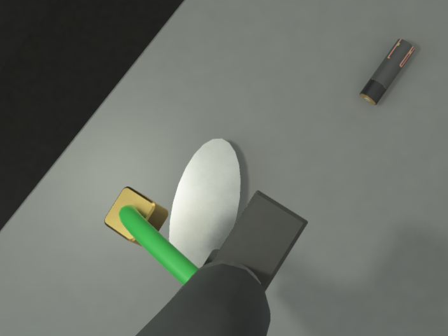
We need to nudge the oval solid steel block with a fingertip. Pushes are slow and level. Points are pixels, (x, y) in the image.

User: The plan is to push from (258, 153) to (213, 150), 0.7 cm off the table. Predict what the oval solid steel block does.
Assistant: It slides, and turns counterclockwise by about 20° (seen from above).
